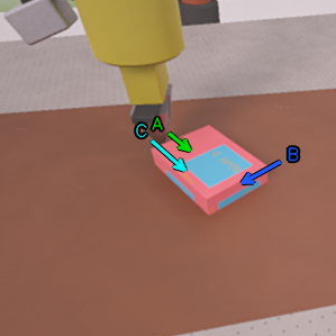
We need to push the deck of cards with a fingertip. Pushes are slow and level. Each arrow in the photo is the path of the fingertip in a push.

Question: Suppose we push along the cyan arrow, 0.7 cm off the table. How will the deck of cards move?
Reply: It slides, and turns counterclockwise by about 25° (seen from above).
